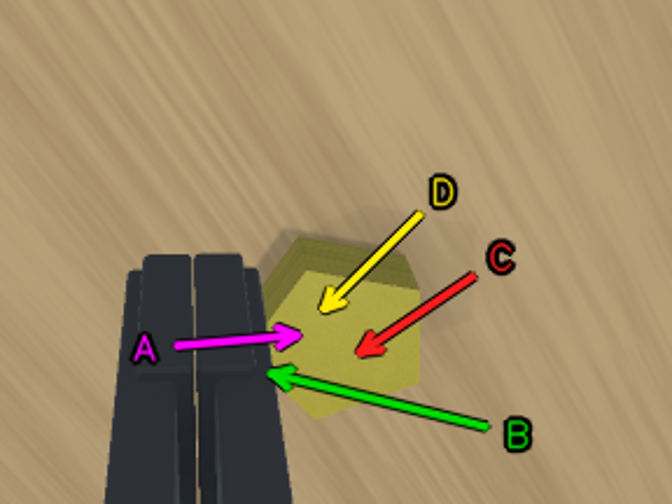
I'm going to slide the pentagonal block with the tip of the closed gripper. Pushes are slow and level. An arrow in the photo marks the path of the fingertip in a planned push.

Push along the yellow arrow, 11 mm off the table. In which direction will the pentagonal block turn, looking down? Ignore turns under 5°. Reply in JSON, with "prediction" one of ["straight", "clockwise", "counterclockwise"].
{"prediction": "counterclockwise"}
